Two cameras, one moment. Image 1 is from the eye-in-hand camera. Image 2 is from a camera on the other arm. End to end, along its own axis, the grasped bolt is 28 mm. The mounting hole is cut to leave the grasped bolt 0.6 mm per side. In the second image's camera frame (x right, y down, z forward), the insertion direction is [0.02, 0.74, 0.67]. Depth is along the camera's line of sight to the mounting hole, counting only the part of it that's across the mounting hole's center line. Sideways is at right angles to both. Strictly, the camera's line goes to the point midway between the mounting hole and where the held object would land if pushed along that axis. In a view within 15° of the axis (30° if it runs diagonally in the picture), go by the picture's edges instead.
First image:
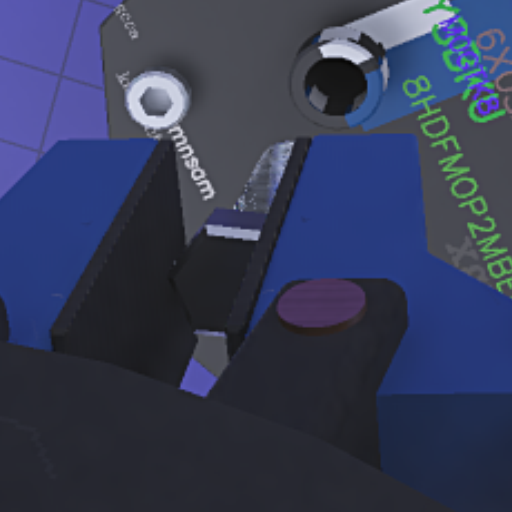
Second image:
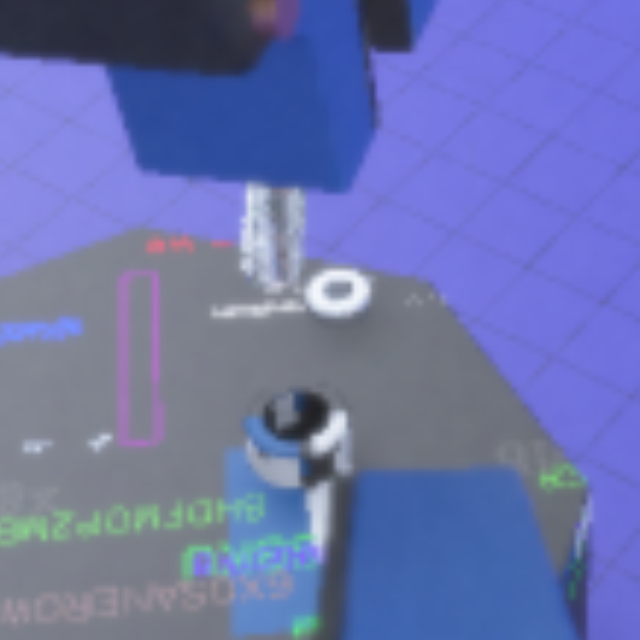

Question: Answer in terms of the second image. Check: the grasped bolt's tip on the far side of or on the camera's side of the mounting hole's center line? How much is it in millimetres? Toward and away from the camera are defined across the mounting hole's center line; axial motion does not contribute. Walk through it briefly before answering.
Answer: The second image: leading end at (273, 268), mounting hole at (296, 416)
The first image: leading end at (288, 167), mounting hole at (335, 86)
Let g be the gap along the axis, d the offset away from the second image's camera, and s the offset to the right in the second image
s ≈ -0.7 mm
In the second image it looks 12.6 mm out along the axis: 0.67 g + 0.74 d = 12.6
In the first image it looks -1.4 mm across the axis (right is positive): -0.7 d - 0.71 s = -1.4
Solving: g = 15.8 mm, d = 2.7 mm
Final answer: Far side, 2.7 mm
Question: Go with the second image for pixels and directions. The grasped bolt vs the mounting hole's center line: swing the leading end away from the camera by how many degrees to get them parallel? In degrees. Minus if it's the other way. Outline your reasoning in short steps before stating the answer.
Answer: Leading end at (273, 268)
10 mm back along its center line: (276, 186)
If it were straight, that would be at (263, 181)
The difference has a component of 6.1 px towards the camera
At about 8.12 px/mm, that's 6.1 / 8.12 = 0.8 mm
Its rear end leans asin(0.8 / 10) = 5° that way, so its leading end points away from the camera
Final answer: -5
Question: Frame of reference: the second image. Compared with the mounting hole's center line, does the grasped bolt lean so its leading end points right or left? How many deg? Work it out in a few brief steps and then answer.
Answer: Leading end at (273, 268)
10 mm back along its center line: (276, 186)
If it were straight, that would be at (263, 181)
The difference has a component of 12.0 px right
At about 12.26 px/mm, that's 12.0 / 12.26 = 1.0 mm
Its rear end leans asin(1.0 / 10) = 6° that way, so its leading end points left
Final answer: Left, 6°
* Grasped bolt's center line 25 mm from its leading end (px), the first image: (238, 270)
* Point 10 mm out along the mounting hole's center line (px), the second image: (288, 337)
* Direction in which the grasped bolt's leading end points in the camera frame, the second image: [-0.09, 0.69, 0.71]
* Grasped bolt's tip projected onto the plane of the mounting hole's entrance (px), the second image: (287, 394)
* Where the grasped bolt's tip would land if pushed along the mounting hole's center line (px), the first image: (314, 102)
